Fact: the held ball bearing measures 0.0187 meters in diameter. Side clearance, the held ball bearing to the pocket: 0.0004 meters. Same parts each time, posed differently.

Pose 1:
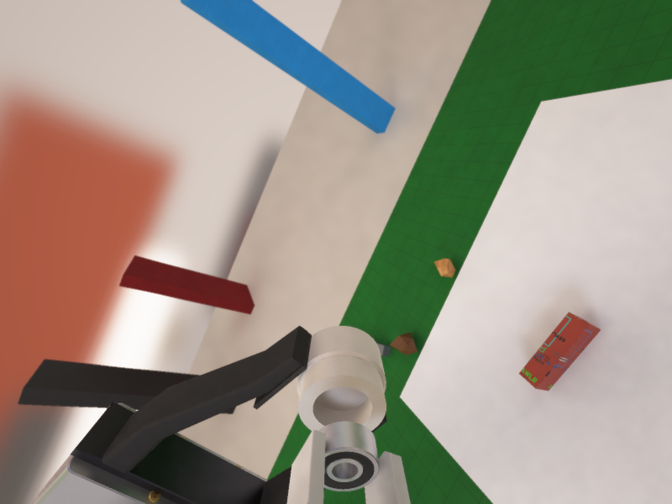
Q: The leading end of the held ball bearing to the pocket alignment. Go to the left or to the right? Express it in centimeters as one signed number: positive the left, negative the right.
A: 0.0
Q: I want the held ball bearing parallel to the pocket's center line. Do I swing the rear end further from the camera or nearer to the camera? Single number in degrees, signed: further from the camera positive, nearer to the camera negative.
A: -1
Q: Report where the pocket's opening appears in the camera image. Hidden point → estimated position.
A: [342, 409]
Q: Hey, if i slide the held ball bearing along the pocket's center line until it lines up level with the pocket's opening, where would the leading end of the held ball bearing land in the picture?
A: [342, 409]

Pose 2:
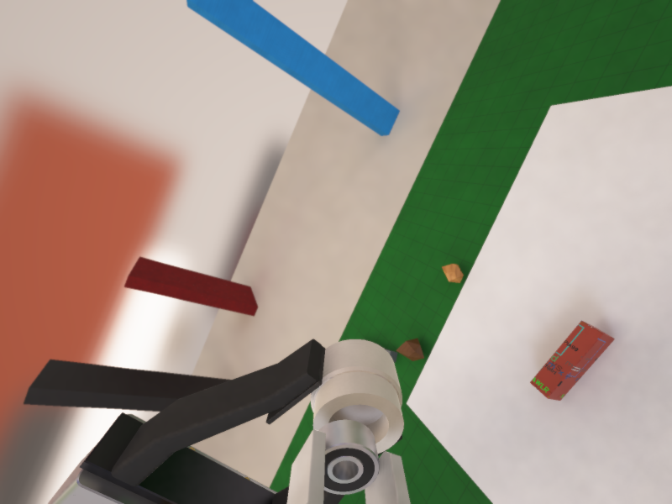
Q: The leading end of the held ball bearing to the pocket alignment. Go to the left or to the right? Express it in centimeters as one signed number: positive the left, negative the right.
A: -0.5
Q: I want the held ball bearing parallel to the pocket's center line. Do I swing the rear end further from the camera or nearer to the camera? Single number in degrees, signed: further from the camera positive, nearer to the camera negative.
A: 5
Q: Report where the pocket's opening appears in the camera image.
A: [358, 426]
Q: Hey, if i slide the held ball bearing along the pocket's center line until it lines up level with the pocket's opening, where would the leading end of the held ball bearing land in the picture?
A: [342, 422]
